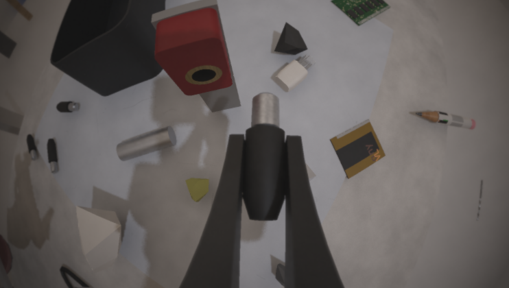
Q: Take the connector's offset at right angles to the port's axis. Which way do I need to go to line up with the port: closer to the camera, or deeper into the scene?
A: Deeper into the scene.
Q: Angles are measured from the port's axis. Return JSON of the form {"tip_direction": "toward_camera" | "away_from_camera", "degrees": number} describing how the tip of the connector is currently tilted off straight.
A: {"tip_direction": "away_from_camera", "degrees": 7}
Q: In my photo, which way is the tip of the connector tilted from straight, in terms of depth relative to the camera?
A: Away from the camera
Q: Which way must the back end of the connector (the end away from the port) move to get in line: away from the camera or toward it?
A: Away from the camera
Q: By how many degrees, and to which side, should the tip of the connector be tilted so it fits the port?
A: 14° to the left
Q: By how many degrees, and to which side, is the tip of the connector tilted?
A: 14° to the right
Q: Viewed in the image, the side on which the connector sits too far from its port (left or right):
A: Right
